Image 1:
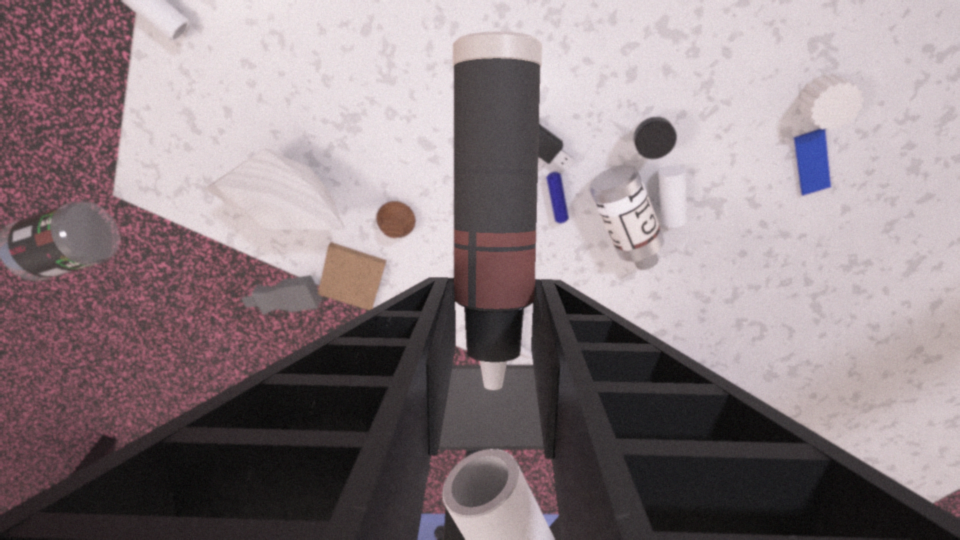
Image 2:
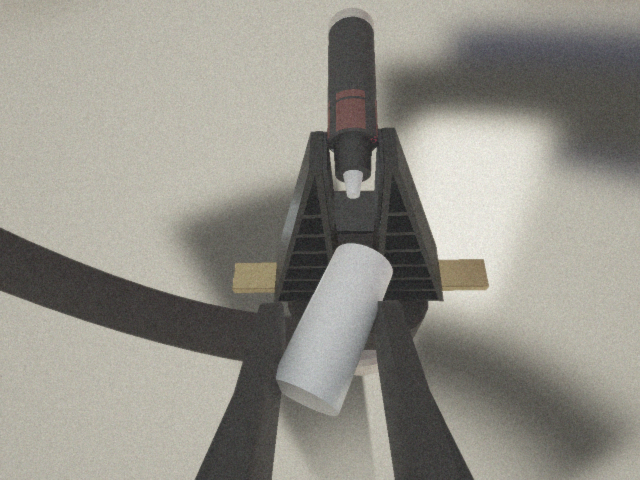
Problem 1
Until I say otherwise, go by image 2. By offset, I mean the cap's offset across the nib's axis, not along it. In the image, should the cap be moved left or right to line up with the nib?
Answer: Left
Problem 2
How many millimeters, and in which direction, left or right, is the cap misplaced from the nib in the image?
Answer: 2.3 mm, right
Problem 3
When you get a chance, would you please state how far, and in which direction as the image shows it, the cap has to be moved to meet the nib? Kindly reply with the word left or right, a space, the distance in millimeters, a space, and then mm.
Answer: left 2.3 mm
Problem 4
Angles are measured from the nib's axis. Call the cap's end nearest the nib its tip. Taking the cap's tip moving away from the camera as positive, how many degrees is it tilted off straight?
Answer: 17.4°
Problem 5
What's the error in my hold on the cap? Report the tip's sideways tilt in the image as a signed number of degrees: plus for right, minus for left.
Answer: 21.4°
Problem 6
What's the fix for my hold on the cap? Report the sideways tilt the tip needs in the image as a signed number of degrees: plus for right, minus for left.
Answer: -21.4°
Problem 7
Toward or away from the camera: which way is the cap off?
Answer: Away from the camera
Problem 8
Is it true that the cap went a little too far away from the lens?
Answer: Yes
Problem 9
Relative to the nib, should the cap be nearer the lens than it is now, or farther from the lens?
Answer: Nearer
